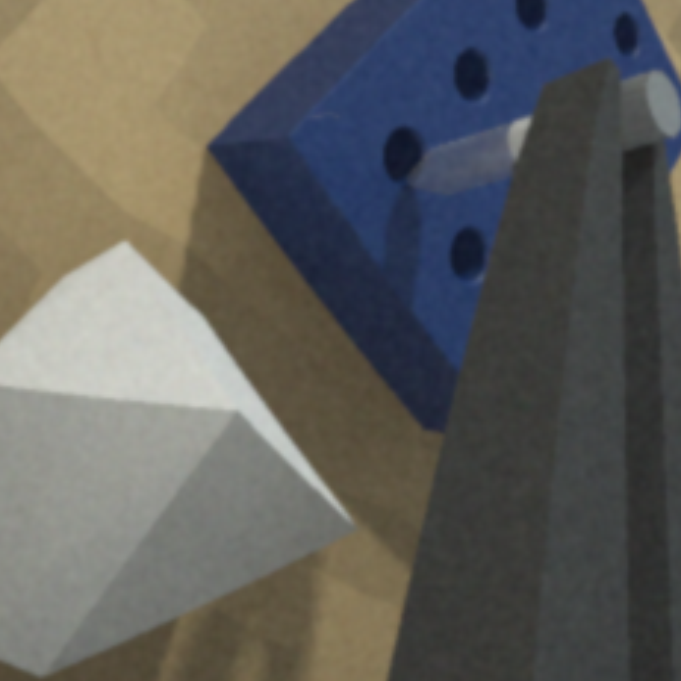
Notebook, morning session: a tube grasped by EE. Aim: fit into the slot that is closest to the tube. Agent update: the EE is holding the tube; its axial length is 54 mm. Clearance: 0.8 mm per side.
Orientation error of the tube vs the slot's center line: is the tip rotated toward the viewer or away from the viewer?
Toward
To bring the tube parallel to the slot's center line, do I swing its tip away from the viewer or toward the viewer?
Away
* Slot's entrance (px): (406, 157)
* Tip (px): (410, 180)
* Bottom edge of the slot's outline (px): (407, 185)
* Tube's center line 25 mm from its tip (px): (518, 147)
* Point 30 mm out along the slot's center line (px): (531, 148)
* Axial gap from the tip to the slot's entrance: 0.4 mm
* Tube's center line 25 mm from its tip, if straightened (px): (513, 174)
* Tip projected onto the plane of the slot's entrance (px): (409, 180)
